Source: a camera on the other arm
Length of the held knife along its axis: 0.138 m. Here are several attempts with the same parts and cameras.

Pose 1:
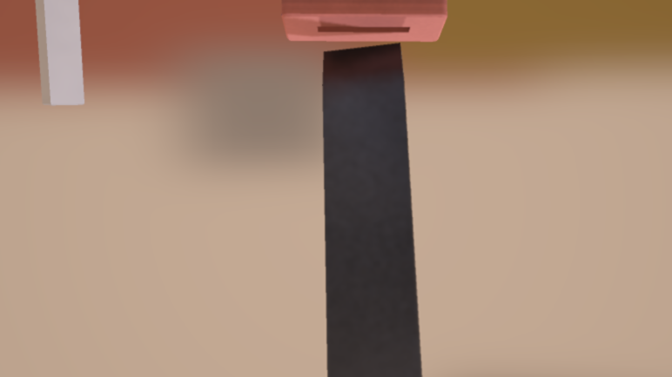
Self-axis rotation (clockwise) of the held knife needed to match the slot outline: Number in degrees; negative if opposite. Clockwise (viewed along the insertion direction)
10
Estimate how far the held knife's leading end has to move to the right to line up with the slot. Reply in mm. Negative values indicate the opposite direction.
0.3
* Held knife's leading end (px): (362, 48)

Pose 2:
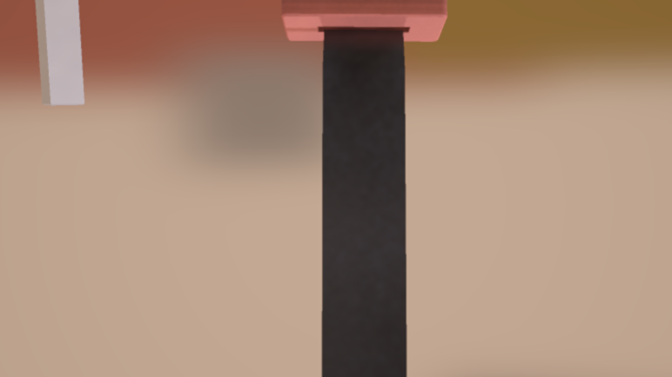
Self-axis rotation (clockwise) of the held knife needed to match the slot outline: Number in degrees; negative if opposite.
0
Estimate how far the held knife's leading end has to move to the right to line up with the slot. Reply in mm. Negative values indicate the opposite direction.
0.0
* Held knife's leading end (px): (363, 30)

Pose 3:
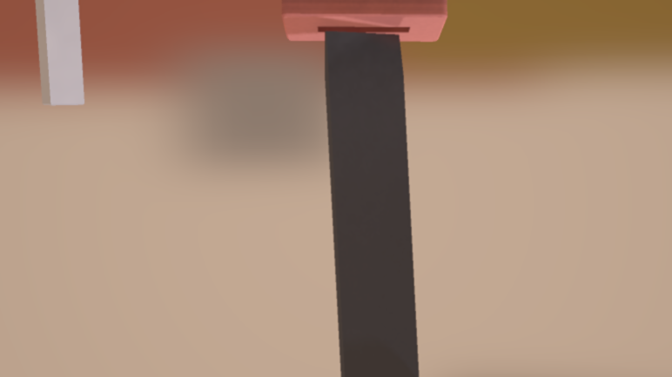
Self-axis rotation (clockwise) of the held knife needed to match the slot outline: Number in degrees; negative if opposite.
-26
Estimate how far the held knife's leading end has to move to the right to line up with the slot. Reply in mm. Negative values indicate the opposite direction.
0.2
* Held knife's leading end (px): (362, 33)

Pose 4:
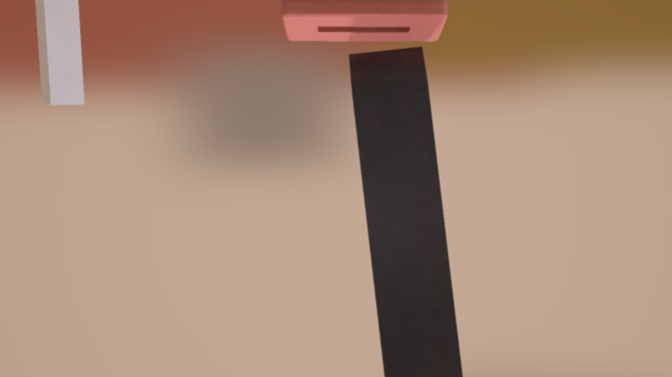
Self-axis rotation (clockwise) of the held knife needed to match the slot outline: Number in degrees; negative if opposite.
0
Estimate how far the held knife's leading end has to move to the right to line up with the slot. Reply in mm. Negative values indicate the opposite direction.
-4.5
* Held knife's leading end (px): (385, 50)

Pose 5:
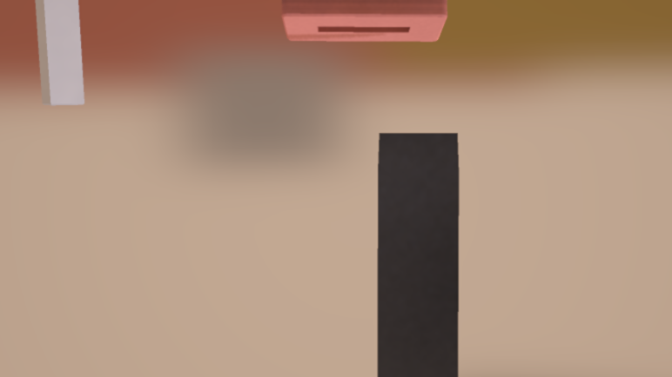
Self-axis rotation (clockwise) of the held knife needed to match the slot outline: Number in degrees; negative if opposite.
3
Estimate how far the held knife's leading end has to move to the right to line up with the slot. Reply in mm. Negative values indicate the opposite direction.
-10.8
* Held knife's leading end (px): (418, 132)

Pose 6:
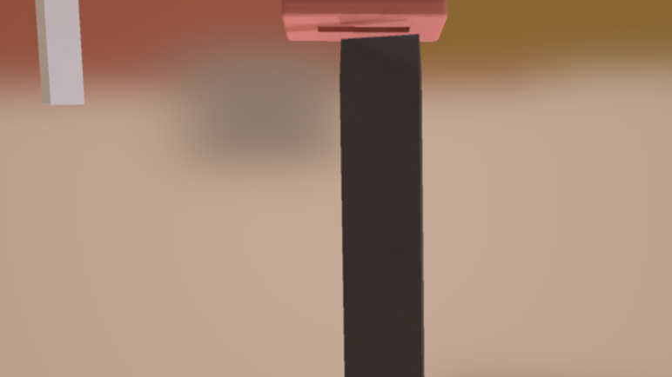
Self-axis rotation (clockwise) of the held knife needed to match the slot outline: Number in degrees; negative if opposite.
21
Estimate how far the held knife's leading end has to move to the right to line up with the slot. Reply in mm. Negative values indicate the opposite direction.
-3.1
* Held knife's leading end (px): (379, 36)

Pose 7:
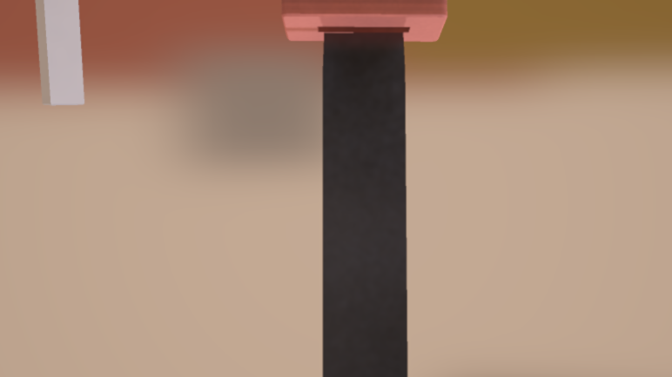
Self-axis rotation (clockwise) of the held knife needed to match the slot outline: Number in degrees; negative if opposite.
0
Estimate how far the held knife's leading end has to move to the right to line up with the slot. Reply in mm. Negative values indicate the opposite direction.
0.0
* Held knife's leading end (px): (363, 33)

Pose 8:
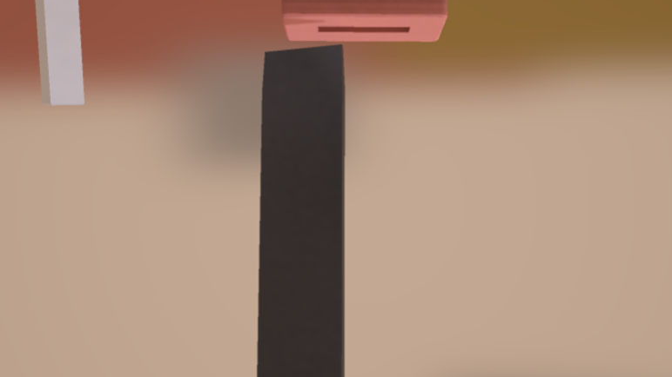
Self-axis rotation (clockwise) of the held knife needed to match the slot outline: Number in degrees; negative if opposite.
16
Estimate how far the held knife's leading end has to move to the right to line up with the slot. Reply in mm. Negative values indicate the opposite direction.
11.8
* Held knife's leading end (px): (303, 48)
